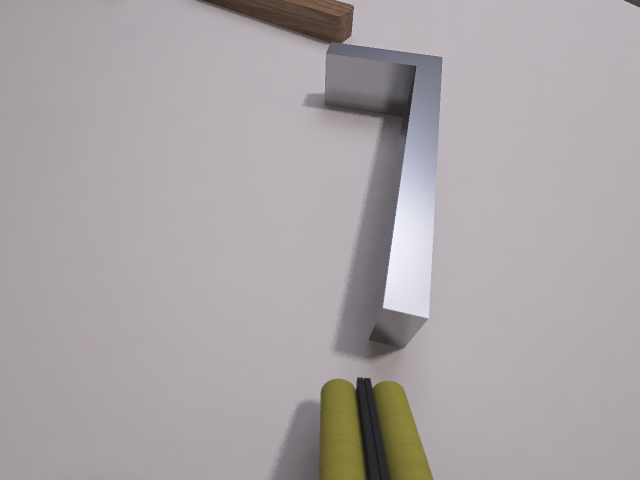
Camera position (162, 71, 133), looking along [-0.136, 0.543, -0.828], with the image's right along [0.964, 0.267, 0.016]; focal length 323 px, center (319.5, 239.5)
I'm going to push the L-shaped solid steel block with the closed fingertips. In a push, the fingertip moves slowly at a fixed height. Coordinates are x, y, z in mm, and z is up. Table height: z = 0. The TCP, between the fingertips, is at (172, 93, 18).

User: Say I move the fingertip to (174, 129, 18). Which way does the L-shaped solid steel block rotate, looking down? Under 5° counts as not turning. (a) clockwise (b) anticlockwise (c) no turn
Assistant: c
